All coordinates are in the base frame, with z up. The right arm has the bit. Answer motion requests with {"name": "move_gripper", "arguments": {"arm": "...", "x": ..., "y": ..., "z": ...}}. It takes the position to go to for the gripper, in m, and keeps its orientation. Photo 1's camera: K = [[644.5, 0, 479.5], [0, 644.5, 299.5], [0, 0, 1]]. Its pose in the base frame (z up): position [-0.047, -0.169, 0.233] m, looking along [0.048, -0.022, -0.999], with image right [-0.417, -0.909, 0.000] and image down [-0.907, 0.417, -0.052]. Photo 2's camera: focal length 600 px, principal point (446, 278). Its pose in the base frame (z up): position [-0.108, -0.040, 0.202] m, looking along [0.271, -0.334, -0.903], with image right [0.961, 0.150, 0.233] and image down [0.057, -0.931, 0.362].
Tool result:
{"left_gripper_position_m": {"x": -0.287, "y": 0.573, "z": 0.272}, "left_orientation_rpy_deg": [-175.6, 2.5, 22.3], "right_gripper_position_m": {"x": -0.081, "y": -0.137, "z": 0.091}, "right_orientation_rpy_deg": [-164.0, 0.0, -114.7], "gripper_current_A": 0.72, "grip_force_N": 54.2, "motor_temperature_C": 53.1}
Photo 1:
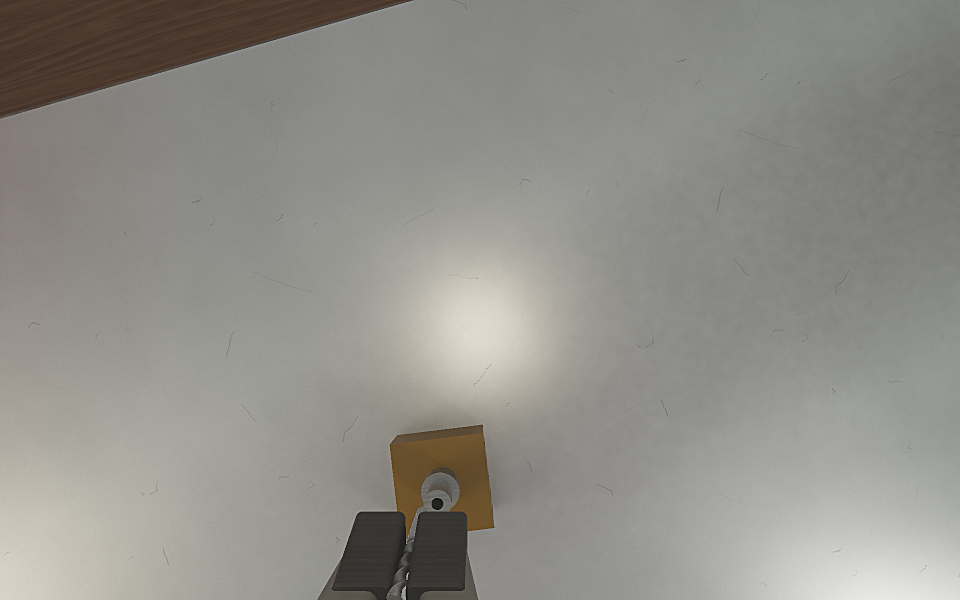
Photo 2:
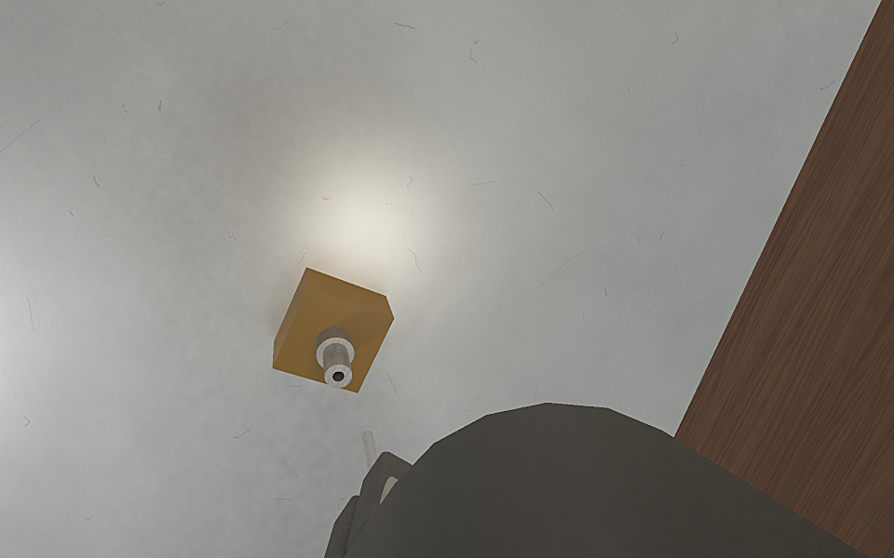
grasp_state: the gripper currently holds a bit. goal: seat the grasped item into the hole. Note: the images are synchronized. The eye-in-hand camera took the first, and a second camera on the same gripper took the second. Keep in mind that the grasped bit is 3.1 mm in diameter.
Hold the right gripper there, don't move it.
{"name": "move_gripper", "arguments": {"arm": "right", "x": -0.081, "y": -0.137, "z": 0.091}}

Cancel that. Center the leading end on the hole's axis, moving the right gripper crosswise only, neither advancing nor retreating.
{"name": "move_gripper", "arguments": {"arm": "right", "x": -0.087, "y": -0.136, "z": 0.091}}
